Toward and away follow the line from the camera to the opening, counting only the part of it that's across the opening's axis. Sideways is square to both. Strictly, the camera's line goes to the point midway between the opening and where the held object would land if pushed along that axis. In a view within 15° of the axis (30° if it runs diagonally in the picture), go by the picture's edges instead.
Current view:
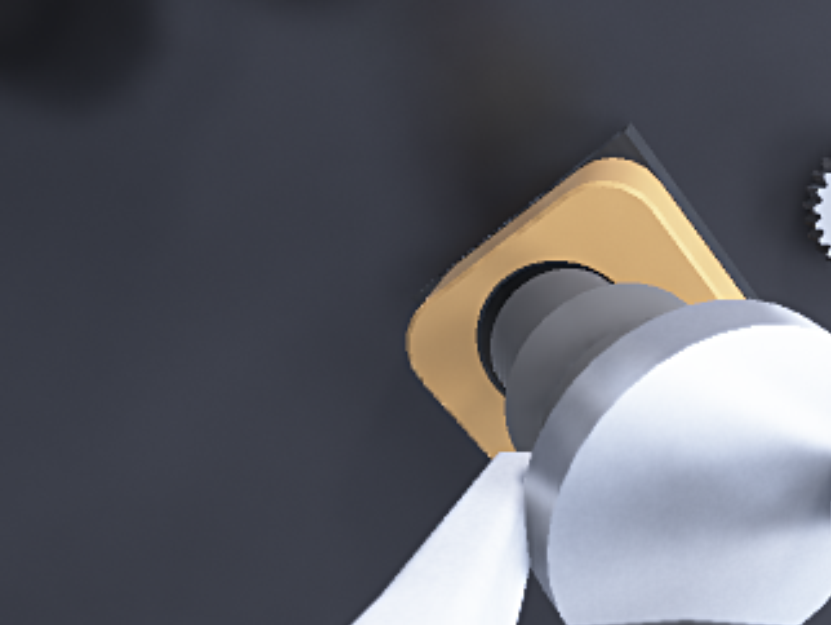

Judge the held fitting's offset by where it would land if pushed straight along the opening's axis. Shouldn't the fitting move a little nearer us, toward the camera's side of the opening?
No
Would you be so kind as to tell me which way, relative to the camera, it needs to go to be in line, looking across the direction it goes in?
Away from the camera
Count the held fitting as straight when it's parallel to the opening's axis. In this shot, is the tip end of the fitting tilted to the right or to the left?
It's tilted to the left.
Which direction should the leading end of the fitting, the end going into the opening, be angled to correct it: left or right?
right
